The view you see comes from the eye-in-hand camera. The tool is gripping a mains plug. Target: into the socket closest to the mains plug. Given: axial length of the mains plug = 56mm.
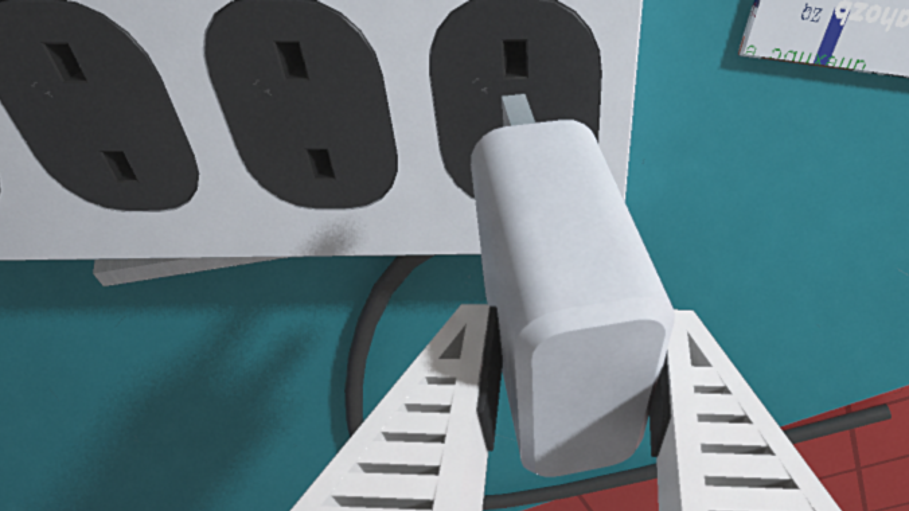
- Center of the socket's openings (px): (517, 114)
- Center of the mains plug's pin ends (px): (516, 164)
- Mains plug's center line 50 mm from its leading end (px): (580, 373)
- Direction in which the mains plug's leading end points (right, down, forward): [-0.22, -0.79, 0.58]
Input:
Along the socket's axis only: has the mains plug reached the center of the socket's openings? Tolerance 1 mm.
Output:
No
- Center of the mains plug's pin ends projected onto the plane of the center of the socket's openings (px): (518, 119)
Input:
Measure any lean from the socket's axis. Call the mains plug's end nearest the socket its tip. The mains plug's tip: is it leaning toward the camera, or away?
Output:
toward
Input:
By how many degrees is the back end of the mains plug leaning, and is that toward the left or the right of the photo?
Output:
12°, toward the right.
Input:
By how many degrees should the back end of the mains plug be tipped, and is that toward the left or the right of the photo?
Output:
12°, toward the left.
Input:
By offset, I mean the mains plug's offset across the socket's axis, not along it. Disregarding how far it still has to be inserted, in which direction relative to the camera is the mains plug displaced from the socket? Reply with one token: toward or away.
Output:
away
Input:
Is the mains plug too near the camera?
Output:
No
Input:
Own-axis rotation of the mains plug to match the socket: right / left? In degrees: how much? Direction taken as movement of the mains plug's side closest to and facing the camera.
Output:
Right, 1°
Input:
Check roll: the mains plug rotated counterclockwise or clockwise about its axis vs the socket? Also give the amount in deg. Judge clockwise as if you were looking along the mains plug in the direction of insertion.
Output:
Counterclockwise, 1°
